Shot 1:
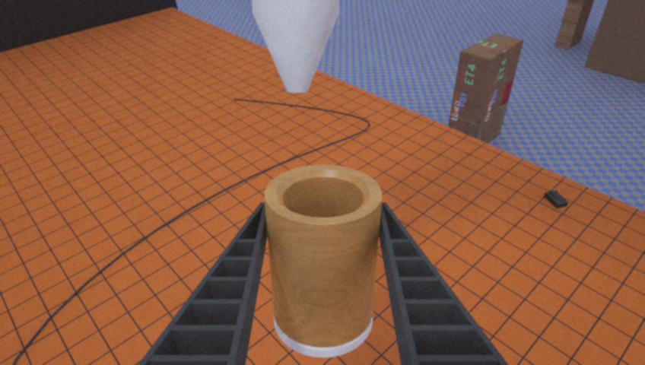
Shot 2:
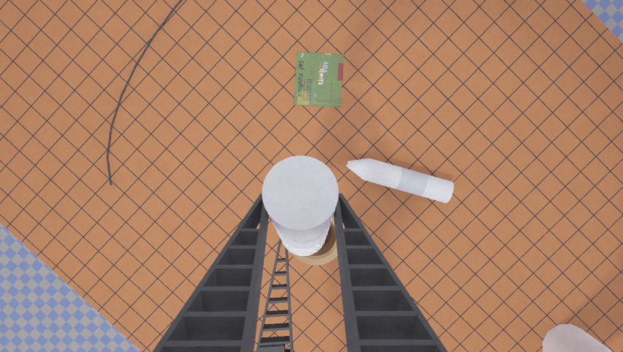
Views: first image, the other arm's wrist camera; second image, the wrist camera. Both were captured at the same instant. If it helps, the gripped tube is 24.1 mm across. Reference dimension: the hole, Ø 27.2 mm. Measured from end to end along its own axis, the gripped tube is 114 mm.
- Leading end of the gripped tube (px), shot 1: (297, 91)
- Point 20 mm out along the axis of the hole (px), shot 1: (323, 135)
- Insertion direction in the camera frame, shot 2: [-0.02, 0.08, 1.00]
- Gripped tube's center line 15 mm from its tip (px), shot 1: (296, 38)
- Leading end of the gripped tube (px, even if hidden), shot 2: (303, 238)
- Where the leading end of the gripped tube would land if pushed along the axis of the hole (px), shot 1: (300, 190)
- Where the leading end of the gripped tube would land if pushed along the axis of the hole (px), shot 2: (303, 234)
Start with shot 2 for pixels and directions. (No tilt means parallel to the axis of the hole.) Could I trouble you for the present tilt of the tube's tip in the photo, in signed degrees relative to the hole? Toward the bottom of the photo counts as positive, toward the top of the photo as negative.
+10.8°
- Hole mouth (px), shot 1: (323, 191)
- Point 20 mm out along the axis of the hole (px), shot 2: (316, 237)
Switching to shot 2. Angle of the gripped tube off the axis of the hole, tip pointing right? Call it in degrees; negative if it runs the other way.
0.6
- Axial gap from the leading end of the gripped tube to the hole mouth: 34 mm
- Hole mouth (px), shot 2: (315, 235)
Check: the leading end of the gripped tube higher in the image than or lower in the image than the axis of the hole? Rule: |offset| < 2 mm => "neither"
neither
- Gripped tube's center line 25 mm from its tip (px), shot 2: (303, 231)
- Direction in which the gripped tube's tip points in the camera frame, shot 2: [-0.01, 0.27, 0.96]
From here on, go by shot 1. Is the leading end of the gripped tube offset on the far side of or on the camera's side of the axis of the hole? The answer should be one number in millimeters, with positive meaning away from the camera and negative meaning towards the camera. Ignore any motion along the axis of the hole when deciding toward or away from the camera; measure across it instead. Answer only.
1
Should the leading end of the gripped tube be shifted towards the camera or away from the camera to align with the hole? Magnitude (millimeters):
1 mm towards
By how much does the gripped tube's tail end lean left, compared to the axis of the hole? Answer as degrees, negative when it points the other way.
-0.4
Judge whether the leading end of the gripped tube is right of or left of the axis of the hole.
Left
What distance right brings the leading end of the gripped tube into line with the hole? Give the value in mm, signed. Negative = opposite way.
8
